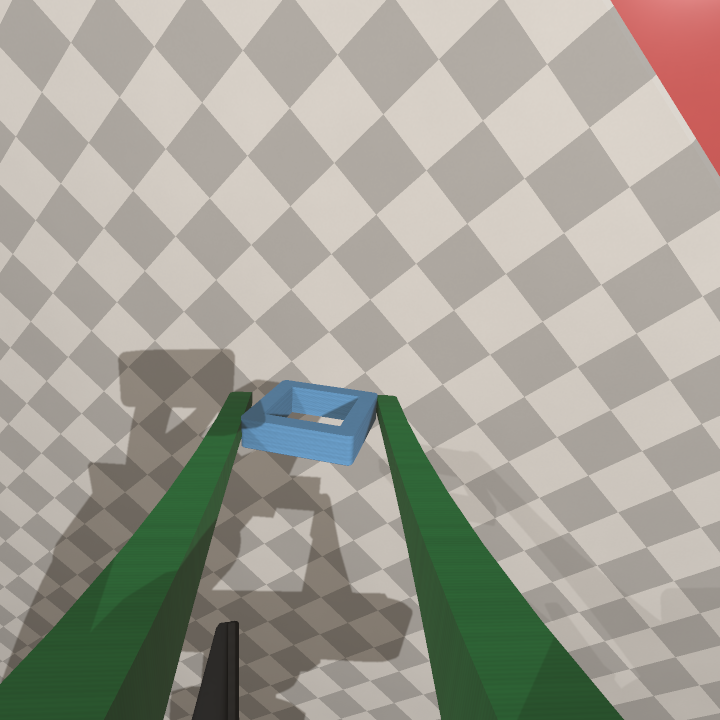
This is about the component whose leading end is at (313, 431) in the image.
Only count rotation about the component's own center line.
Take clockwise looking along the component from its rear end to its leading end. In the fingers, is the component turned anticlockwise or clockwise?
clockwise
